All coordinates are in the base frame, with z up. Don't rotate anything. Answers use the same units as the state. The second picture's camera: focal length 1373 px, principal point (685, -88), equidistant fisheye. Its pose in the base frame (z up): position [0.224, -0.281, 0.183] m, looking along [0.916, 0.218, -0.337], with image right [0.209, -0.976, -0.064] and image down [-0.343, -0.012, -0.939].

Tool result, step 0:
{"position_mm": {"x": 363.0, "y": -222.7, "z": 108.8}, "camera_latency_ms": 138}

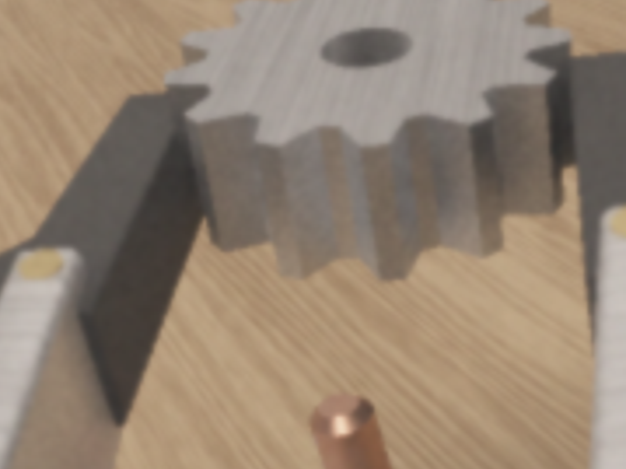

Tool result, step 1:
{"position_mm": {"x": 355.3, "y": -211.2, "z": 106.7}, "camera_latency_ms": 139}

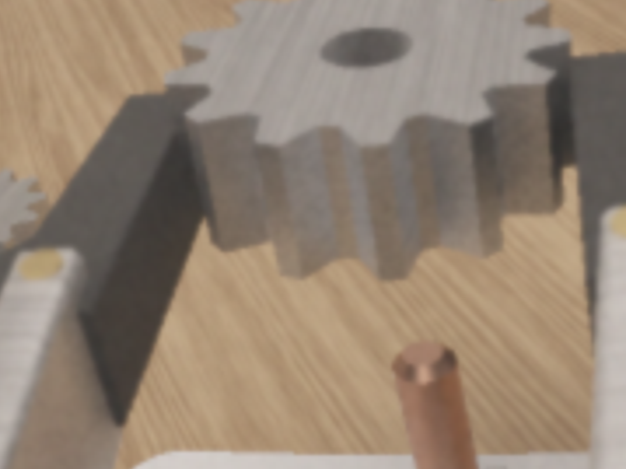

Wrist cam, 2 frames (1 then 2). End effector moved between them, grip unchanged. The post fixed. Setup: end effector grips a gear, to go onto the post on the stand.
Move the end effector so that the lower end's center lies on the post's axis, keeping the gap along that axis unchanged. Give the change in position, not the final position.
{"x": -1.4, "y": -1.4, "z": 0.0}

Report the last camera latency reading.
139 ms

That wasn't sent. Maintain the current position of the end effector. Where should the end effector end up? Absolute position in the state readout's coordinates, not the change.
{"x": 355.3, "y": -211.2, "z": 106.7}
